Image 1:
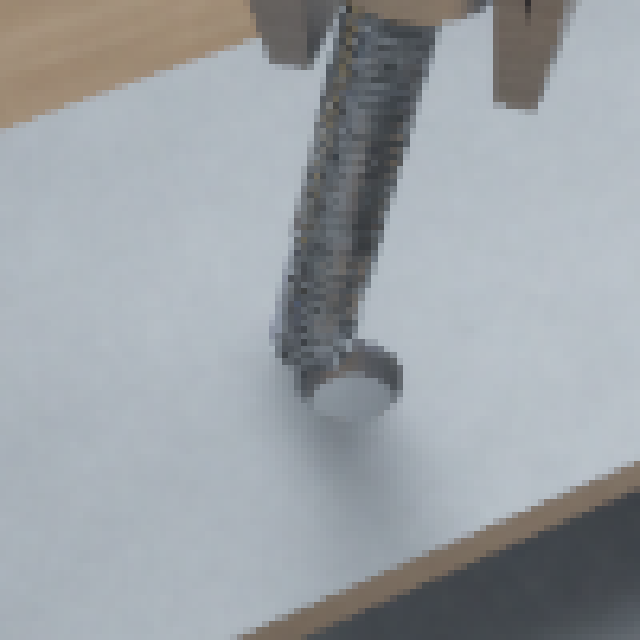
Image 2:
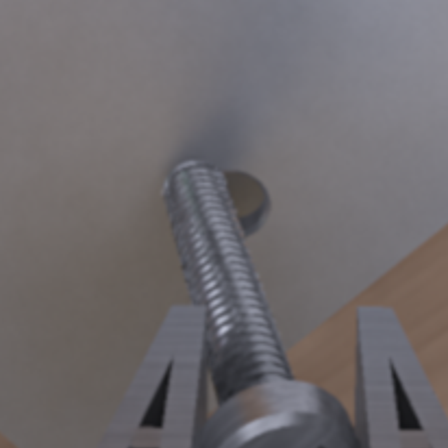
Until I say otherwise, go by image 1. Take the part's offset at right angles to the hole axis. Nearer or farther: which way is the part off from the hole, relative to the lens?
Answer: Farther

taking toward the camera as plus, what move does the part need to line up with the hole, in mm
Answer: +4.4 mm

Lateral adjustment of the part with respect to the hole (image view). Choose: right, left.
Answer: Right

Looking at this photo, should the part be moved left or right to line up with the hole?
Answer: It should be moved right.

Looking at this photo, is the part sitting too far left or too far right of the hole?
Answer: It's sitting too far left.

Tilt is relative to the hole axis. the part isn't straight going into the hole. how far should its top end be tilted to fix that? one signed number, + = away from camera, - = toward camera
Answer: +5.3°

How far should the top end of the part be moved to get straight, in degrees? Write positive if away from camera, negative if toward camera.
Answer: +5.3°

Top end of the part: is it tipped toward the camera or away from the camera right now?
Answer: toward

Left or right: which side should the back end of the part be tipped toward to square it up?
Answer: Left

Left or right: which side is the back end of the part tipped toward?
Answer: Right
